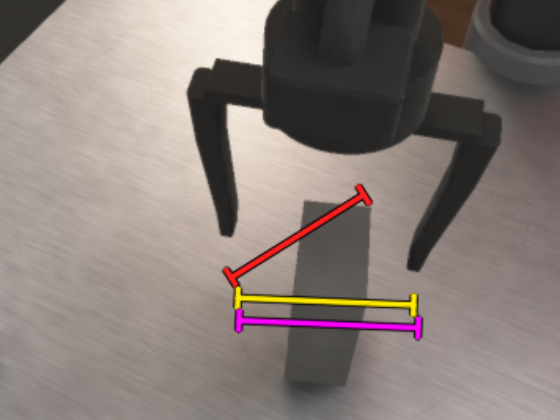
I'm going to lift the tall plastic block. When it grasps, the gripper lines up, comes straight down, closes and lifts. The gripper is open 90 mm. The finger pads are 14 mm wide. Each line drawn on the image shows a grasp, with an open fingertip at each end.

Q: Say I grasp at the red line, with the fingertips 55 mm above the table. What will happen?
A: It slips out as the fingers close.
